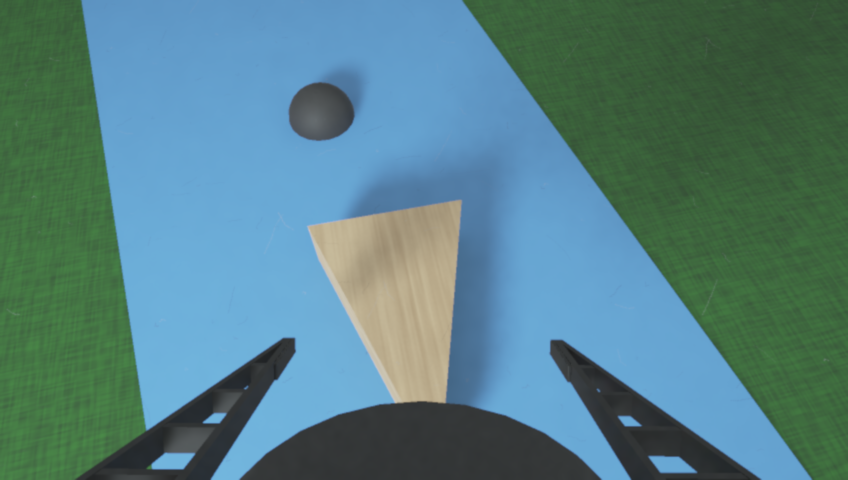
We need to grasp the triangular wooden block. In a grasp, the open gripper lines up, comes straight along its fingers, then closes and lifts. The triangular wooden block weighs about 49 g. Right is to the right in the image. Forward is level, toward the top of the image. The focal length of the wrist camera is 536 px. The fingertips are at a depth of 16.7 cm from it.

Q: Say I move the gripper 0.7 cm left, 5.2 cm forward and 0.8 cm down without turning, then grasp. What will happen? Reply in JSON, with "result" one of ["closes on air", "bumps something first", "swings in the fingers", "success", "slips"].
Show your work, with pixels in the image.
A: Open fingertips: (299, 219) and (510, 221)
Their height above the table: 3.6 cm
Way in: clear.
Between the pads: nothing. They close 1.0 cm short of it.
Answer: {"result": "closes on air"}

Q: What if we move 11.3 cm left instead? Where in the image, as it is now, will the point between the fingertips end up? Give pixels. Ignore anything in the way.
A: (59, 345)
